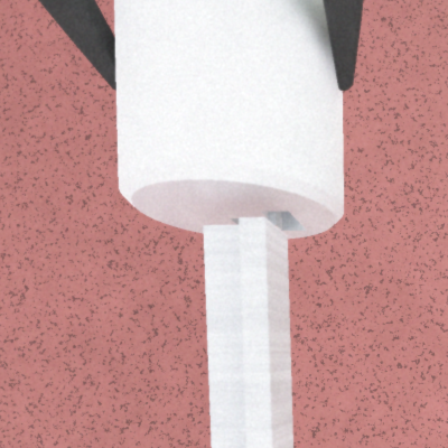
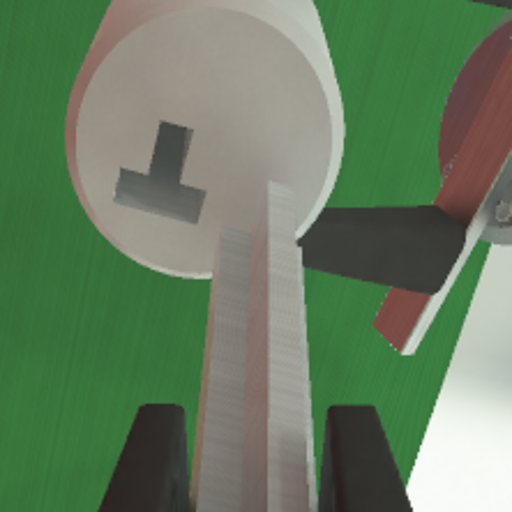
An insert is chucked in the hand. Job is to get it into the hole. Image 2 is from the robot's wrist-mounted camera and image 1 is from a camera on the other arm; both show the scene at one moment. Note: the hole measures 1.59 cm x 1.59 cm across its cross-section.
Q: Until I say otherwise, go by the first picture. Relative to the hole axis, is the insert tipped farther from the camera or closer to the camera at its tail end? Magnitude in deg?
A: farther, 1°
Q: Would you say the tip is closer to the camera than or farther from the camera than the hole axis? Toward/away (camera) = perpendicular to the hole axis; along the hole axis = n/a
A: closer
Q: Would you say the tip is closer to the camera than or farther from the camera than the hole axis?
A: closer
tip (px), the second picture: (266, 224)
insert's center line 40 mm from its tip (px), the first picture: (248, 417)
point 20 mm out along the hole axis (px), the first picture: (267, 302)
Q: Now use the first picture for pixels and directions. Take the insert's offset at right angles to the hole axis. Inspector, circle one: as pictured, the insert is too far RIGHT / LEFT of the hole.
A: Left
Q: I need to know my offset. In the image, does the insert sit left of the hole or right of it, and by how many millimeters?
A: Left of it, 5 mm
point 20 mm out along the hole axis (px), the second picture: (157, 221)
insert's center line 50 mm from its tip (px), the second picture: (265, 393)
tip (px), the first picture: (242, 227)
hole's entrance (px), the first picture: (266, 221)
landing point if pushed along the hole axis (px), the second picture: (265, 207)
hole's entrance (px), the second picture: (165, 171)
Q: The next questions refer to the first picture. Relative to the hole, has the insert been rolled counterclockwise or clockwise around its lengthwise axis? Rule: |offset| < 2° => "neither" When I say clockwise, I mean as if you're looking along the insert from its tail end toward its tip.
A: neither
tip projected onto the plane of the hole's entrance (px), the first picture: (241, 194)
